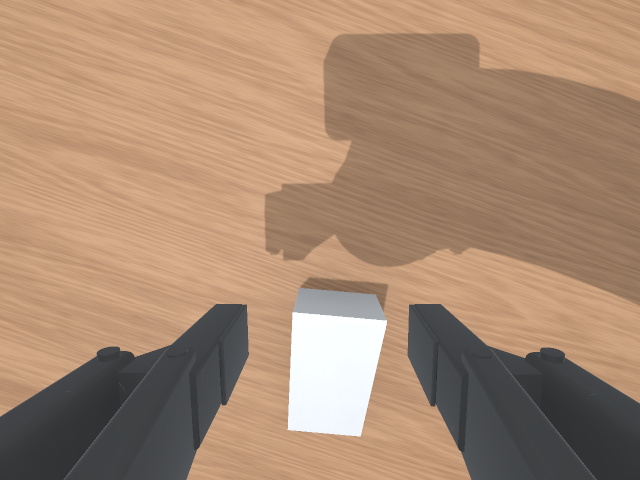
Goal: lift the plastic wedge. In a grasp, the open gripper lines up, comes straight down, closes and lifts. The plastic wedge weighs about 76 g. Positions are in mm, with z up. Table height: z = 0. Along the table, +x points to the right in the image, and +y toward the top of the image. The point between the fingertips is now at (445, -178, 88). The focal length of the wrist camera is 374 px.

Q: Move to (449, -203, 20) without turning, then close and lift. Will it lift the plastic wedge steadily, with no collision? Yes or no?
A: Yes
